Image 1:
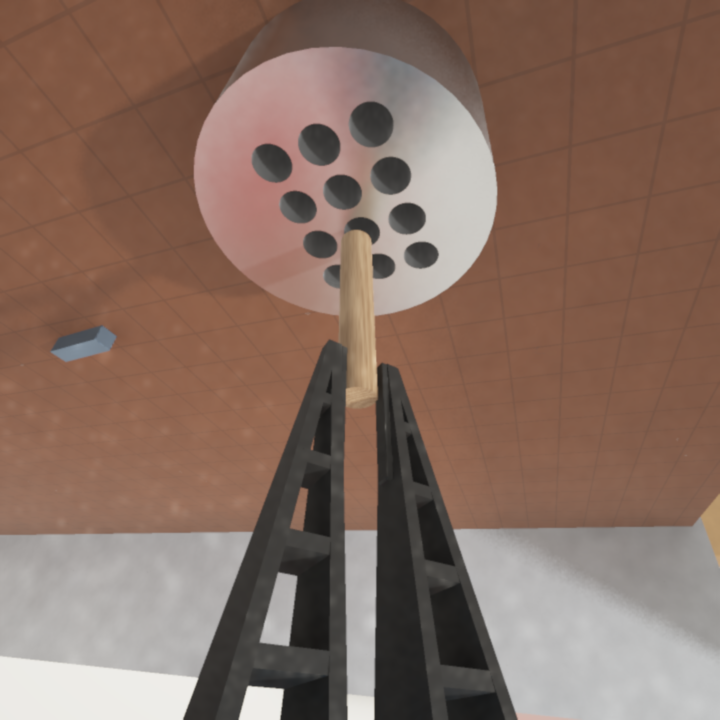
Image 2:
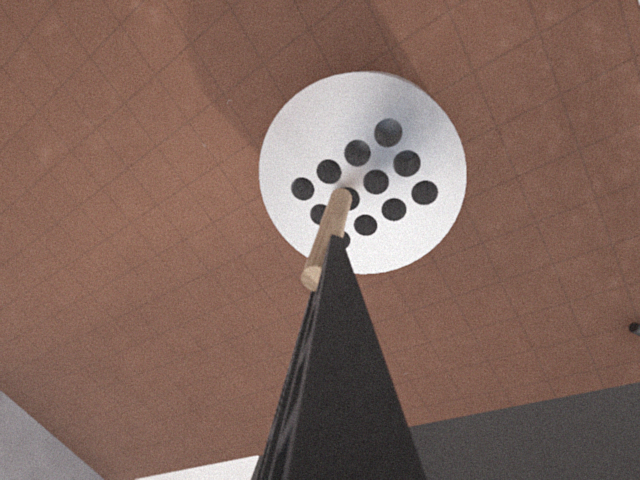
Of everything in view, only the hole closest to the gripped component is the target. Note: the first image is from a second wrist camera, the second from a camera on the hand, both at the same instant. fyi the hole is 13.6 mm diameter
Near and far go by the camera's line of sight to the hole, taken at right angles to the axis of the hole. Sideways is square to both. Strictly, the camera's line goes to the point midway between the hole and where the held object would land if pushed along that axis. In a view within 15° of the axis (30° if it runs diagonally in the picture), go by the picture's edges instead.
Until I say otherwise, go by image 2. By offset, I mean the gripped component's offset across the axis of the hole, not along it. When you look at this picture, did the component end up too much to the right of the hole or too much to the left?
left
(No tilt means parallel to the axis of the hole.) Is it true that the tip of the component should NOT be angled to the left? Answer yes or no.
yes
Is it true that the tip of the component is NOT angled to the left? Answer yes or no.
no
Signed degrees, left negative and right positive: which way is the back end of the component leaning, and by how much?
+3.5°
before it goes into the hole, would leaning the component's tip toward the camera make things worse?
yes
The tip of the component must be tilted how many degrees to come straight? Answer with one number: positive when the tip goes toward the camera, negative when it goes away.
-3.9°
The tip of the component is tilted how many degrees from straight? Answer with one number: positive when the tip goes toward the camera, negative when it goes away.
+3.9°
